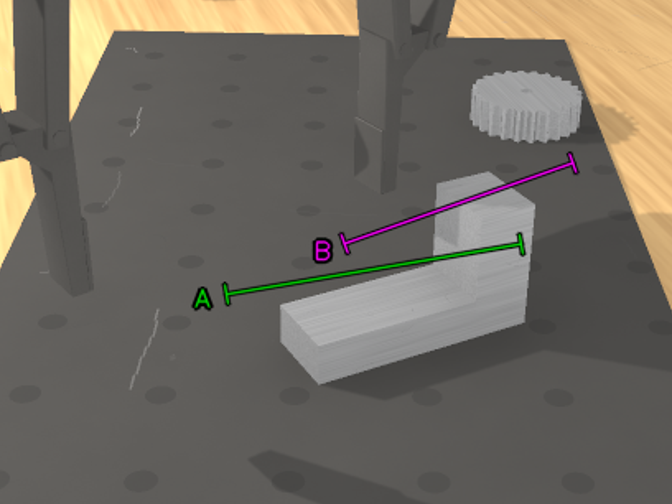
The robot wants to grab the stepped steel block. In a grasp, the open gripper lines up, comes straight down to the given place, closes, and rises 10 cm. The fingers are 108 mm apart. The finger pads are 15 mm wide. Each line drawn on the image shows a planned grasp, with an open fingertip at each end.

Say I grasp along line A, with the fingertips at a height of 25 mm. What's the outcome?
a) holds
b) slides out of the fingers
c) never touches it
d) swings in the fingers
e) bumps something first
a
